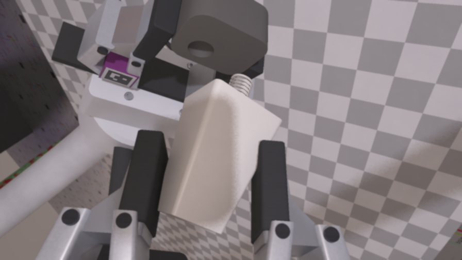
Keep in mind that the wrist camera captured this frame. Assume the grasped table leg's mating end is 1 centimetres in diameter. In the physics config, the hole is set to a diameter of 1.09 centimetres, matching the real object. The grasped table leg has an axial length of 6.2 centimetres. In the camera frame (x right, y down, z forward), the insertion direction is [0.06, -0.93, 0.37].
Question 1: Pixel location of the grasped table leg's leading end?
(242, 80)
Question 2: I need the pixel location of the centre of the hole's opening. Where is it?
(200, 49)
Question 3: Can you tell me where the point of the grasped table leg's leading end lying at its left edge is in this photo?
(232, 76)
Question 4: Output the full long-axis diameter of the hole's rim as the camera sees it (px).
27
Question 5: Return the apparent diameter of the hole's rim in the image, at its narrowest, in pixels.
16
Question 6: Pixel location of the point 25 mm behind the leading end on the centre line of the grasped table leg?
(222, 130)
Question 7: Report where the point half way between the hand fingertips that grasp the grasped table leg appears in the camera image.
(211, 150)
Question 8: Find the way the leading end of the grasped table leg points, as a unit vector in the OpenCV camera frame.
[0.33, -0.87, 0.35]
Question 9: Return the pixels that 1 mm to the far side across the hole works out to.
1.5
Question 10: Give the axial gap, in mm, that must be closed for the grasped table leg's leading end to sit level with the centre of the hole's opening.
7 mm
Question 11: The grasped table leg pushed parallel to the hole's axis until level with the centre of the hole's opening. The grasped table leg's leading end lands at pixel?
(243, 65)
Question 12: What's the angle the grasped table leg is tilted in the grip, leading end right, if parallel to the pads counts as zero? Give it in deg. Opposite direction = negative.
+16
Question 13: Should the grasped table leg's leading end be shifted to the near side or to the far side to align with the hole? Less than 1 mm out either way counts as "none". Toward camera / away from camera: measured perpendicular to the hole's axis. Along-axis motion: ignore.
near side
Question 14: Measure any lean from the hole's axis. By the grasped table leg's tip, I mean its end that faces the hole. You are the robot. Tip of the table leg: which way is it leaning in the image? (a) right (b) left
a
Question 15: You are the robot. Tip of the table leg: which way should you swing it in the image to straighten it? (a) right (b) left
b
